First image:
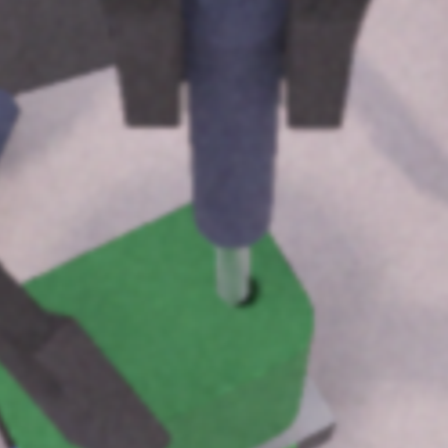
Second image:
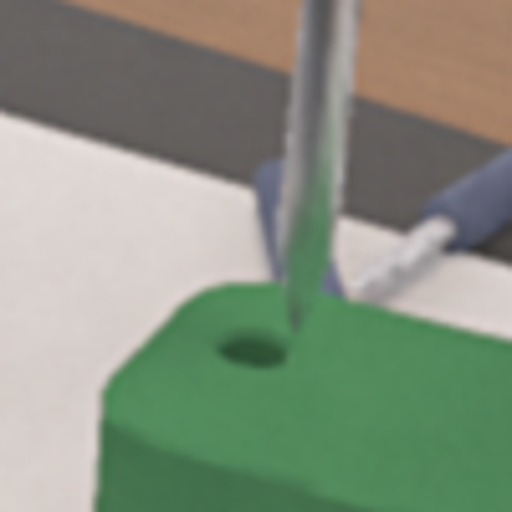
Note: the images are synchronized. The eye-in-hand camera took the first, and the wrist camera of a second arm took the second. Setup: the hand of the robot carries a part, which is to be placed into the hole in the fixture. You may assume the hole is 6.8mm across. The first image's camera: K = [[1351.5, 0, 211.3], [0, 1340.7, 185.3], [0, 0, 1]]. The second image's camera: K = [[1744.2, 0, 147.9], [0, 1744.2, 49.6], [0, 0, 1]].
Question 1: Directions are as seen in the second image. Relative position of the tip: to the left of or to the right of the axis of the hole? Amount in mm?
4.0 mm right
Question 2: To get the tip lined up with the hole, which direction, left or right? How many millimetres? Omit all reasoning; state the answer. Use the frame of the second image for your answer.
4.0 mm left
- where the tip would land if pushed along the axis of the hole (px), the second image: (295, 346)
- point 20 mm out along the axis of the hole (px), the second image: (272, 161)
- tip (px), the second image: (296, 331)
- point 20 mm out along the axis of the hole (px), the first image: (243, 247)
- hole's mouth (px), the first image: (242, 289)
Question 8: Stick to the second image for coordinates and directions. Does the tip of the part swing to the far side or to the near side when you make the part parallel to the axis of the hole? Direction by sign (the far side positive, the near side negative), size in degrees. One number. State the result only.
0.0
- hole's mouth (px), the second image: (254, 347)
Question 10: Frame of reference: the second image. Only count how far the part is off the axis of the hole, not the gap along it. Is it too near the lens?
No
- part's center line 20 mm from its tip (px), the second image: (316, 145)
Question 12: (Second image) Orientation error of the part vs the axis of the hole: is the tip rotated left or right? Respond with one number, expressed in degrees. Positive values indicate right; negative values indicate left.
0.0
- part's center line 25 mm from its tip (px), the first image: (232, 252)
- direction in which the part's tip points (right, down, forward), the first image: [0.01, 0.43, 0.90]
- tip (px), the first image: (232, 304)
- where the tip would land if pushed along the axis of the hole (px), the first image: (232, 307)
